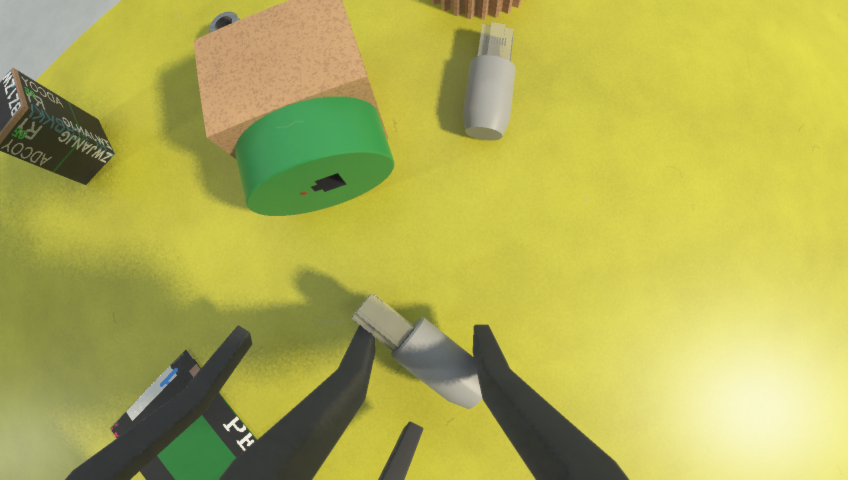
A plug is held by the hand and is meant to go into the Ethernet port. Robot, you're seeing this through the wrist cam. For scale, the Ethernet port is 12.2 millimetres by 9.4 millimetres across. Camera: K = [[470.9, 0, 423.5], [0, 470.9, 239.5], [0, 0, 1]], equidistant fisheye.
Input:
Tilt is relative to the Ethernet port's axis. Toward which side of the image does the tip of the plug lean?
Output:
Left

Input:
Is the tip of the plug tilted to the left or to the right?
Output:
The tip is tilted to the left.

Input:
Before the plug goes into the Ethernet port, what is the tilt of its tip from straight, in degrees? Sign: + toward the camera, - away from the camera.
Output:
+3°

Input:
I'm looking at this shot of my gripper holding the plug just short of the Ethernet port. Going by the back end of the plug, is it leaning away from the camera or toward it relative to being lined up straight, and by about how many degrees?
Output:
Away from the camera, 3°
